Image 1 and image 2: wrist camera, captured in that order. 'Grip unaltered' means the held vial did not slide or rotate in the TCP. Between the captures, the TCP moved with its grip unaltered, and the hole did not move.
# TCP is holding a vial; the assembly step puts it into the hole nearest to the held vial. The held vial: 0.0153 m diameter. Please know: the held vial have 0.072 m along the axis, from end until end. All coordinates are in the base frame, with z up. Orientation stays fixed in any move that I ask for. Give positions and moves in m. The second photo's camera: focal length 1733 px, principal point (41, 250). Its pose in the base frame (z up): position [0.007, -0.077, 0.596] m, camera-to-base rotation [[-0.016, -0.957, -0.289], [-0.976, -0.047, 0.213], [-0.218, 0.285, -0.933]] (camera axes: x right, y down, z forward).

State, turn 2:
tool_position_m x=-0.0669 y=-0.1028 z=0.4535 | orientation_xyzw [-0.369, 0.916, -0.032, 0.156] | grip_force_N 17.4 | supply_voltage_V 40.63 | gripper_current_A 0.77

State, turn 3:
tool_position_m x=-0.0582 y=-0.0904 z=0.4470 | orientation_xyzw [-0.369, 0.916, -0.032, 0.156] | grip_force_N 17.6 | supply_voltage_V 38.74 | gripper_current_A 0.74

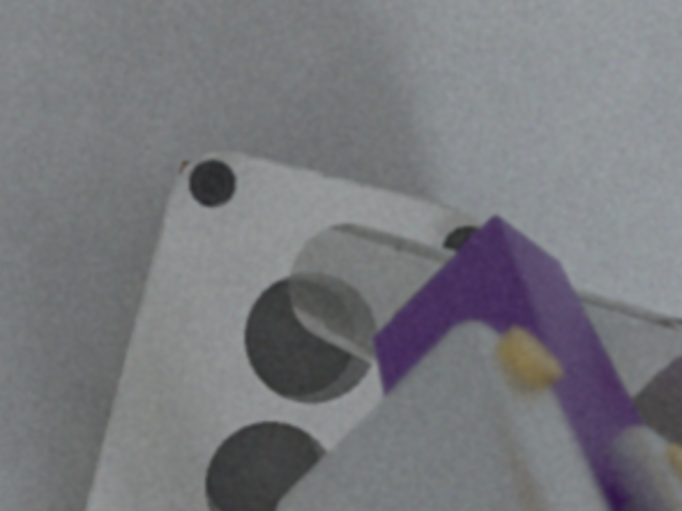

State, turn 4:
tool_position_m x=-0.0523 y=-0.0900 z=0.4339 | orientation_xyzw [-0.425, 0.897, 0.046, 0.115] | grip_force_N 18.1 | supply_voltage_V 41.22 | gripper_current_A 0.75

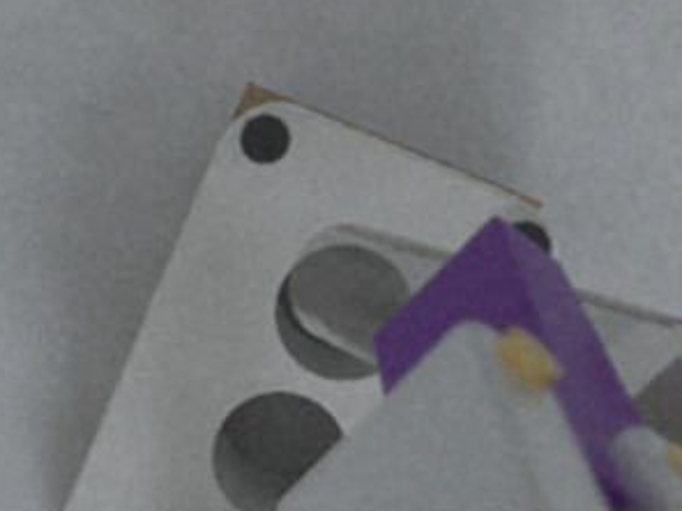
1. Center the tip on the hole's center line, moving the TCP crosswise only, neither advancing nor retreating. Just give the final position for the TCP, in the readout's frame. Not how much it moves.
x=-0.0577 y=-0.0907 z=0.4349

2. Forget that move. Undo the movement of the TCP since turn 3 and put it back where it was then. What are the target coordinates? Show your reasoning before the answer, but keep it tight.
Now at x=-0.0523 y=-0.0900 z=0.4339
Move by x=-0.0059 y=-0.0004 z=0.0131
x: -0.0523 - 0.0059 = -0.0582
y: -0.0900 - 0.0004 = -0.0904
z: 0.4339 + 0.0131 = 0.4470
Final answer: x=-0.0582 y=-0.0904 z=0.4470

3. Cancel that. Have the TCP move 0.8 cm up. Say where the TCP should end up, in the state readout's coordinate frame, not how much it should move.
x=-0.0523 y=-0.0900 z=0.4419
